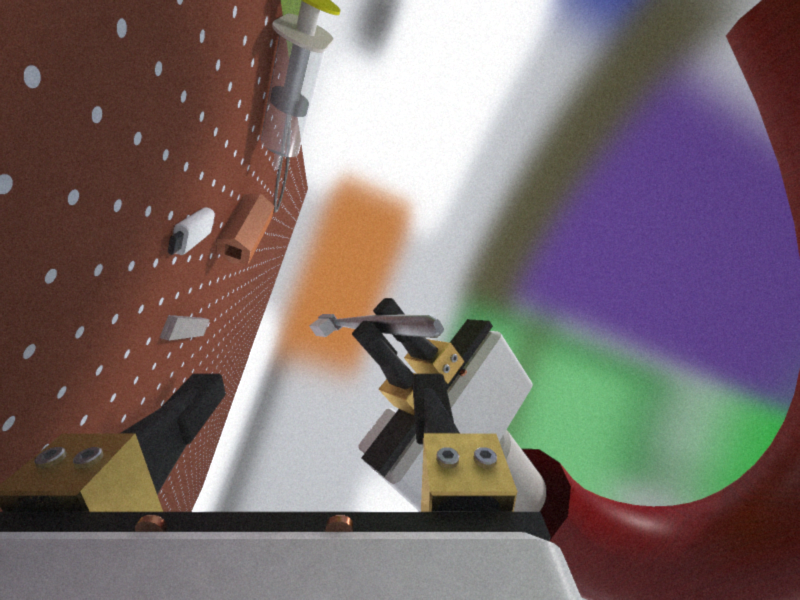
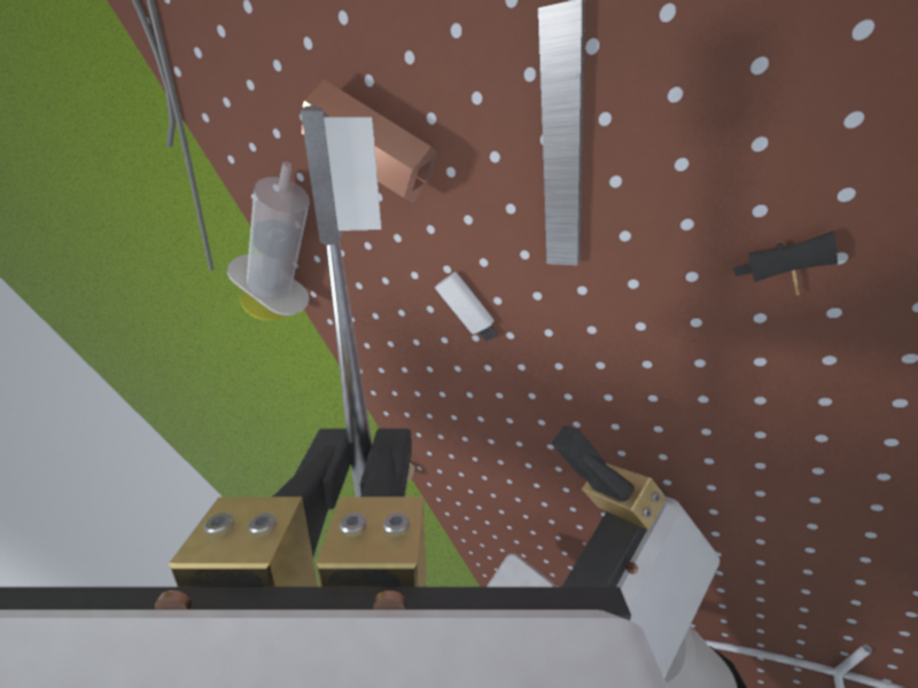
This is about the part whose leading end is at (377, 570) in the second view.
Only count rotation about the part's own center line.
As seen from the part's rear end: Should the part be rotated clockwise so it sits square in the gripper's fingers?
Yes
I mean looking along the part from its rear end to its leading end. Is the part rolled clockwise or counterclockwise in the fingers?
Counterclockwise
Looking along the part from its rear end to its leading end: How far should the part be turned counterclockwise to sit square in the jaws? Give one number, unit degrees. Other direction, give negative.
-9
